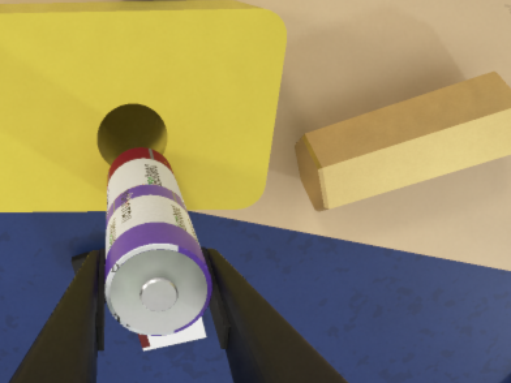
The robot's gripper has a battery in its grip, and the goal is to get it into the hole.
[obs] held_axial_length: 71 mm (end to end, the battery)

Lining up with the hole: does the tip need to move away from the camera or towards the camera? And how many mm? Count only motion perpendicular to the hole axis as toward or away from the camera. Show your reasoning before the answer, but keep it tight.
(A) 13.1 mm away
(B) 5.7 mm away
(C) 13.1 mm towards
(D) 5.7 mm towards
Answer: Tip at (140, 179), hole at (132, 139)
Gap along the axis ≈ 0.7 mm
Pushed straight in, it lands at (140, 178)
Its miss has a component of 40.1 px away from the camera
Scale that way ≈ 3.05 px/mm
Offset = 40.1 / 3.05 = 13.1 mm
Answer: C
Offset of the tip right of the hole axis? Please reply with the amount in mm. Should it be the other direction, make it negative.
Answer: 1.1
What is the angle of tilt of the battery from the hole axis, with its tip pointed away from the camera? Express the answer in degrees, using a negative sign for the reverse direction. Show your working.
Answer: If it were straight, the battery would be seen about 22° from end-on
It's seen about 18° from end-on
Its back end leans 22 - 18 = 4° towards the camera, so its tip points away from the camera
Answer: 4
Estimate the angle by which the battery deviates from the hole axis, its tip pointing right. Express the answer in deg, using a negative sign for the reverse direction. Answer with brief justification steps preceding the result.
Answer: Tip at (140, 179)
50 mm back along its center line: (151, 247)
If it were straight, that would be at (149, 258)
The difference has a component of 2.6 px right
At about 4.34 px/mm, that's 2.6 / 4.34 = 0.6 mm
Its back end leans asin(0.6 / 50) = 1° that way, so its tip points left
Answer: -1
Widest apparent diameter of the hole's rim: 71 px
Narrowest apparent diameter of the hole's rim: 68 px
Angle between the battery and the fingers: 3°
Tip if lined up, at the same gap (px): (132, 140)
